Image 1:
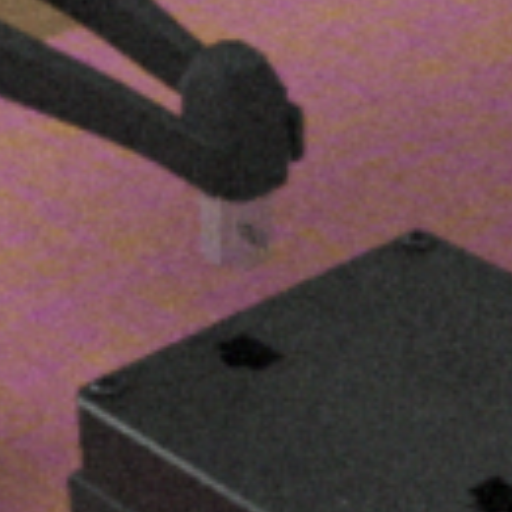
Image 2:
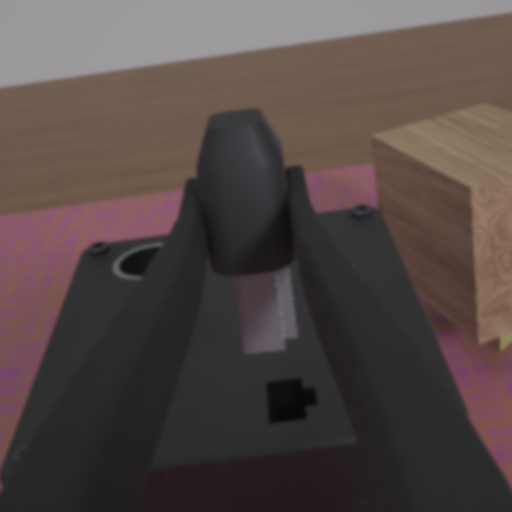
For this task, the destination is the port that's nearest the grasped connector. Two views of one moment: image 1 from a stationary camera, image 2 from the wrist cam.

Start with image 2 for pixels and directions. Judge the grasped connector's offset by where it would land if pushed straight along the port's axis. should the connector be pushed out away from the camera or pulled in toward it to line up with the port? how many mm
pushed out away from the camera, 4 mm
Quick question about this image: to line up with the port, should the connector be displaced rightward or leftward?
It should be displaced rightward.
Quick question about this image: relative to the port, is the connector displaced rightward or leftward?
It's displaced leftward.
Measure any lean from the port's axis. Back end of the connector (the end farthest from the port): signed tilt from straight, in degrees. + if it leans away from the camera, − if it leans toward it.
3°
